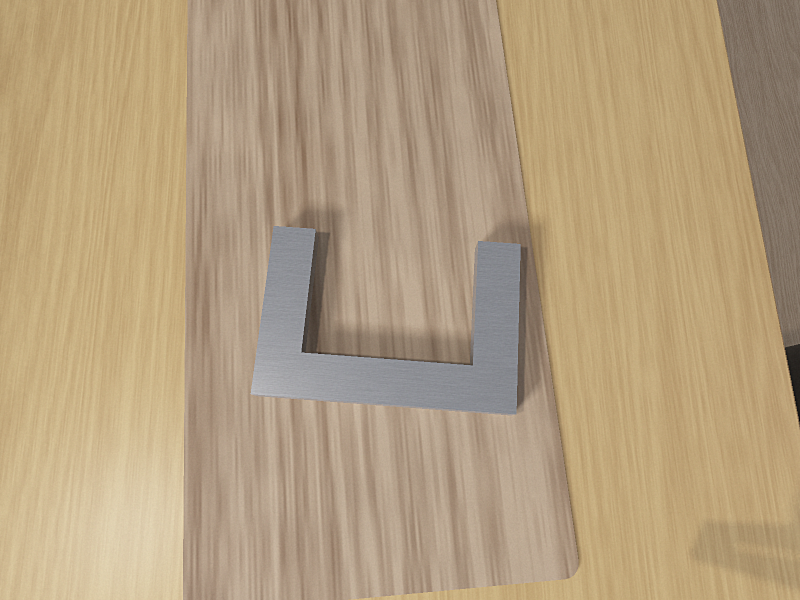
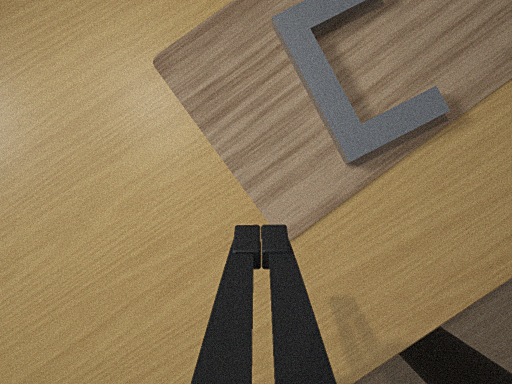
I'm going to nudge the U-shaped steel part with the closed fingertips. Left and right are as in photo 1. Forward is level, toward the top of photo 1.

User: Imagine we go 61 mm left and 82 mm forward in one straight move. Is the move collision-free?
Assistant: Yes.
